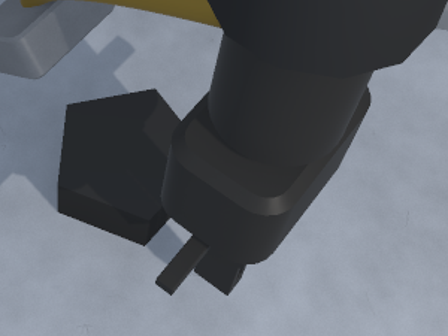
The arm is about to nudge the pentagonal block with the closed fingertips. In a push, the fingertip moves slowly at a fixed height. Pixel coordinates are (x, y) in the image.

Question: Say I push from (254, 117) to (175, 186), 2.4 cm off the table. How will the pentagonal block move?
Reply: It slides, and turns clockwise by about 30° (seen from above).
